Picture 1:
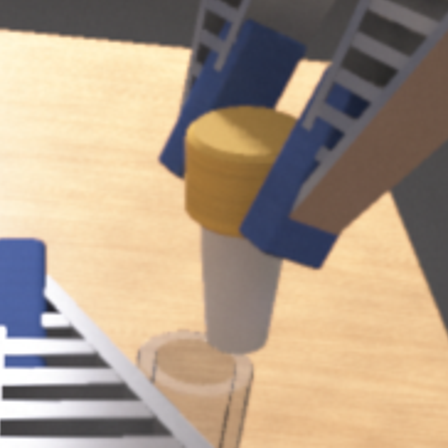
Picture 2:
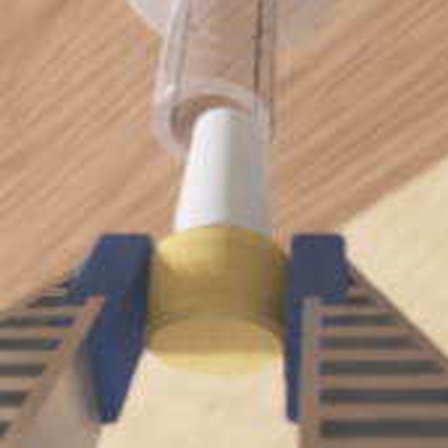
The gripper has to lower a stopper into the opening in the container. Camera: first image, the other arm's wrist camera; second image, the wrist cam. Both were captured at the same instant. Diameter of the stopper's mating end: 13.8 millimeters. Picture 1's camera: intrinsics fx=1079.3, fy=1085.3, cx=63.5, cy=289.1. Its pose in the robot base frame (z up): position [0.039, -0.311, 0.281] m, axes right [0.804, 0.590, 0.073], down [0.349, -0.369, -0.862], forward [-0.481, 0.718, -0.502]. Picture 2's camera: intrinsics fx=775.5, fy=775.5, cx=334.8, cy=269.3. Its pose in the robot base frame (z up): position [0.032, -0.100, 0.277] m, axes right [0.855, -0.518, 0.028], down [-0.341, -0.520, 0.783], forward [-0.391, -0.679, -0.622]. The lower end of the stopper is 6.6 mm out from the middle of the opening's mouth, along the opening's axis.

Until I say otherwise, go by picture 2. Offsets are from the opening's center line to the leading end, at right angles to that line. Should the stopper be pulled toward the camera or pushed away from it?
pushed
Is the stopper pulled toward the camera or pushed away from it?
pulled
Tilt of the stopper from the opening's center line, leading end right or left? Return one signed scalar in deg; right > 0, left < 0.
-1
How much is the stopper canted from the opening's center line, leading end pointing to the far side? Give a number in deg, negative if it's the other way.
-6
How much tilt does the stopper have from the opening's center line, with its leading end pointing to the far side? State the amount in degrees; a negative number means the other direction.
-6
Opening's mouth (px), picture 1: (195, 361)
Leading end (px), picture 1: (236, 336)
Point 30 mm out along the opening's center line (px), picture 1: (220, 206)
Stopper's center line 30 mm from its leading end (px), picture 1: (247, 178)
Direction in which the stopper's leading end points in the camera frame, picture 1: [0.03, 0.84, 0.54]
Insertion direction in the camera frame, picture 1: [-0.07, 0.86, 0.50]
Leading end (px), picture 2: (229, 131)
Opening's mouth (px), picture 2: (213, 127)
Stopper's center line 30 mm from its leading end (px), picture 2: (220, 295)
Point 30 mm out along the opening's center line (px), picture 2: (198, 266)
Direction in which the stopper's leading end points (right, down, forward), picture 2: [-0.03, -0.85, 0.53]
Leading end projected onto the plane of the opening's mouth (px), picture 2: (232, 104)
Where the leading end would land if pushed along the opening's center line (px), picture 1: (230, 368)
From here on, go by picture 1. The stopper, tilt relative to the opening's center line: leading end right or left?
Right
